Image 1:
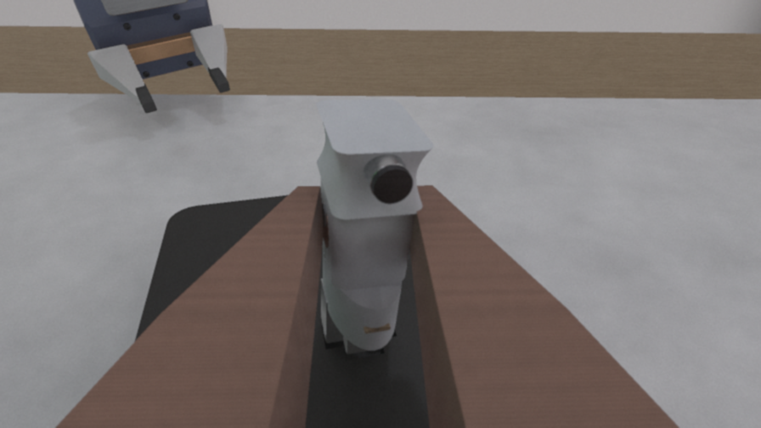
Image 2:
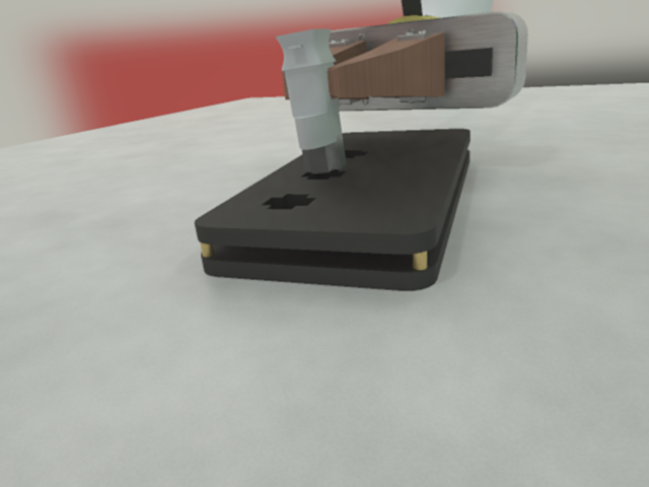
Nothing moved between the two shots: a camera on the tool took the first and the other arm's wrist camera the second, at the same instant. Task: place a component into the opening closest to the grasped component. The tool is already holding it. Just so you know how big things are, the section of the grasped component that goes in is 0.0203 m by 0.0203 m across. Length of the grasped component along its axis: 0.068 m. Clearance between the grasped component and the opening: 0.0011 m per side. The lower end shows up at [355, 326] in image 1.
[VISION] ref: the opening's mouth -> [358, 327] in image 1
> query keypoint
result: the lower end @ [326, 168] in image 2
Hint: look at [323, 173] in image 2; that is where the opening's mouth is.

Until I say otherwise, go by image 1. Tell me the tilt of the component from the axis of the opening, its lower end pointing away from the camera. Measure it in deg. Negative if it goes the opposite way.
-1
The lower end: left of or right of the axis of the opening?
left
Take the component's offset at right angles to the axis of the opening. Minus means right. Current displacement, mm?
1 mm
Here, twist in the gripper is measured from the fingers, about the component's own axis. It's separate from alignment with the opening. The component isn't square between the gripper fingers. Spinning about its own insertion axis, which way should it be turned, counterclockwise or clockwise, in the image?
clockwise
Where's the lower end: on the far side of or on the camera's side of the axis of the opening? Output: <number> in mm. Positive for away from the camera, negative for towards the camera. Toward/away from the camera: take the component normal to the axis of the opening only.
-2
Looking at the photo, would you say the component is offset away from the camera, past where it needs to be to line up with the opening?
No
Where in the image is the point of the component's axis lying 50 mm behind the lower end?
[365, 191]
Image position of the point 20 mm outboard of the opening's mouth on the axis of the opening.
[356, 283]
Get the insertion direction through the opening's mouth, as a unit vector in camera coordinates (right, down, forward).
[-0.01, 0.80, 0.60]
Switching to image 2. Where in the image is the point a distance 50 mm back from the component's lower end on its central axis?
[310, 70]
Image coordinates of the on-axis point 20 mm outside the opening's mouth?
[320, 136]
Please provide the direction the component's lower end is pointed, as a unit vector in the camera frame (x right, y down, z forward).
[0.16, 0.93, 0.34]
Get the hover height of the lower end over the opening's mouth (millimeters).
3 mm
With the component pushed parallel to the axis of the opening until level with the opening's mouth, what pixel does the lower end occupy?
[326, 173]
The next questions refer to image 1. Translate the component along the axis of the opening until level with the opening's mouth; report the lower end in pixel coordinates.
[355, 331]
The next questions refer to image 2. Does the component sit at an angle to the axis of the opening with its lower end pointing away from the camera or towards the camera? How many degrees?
towards, 1°
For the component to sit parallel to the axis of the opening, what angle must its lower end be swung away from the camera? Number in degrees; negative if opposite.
+1
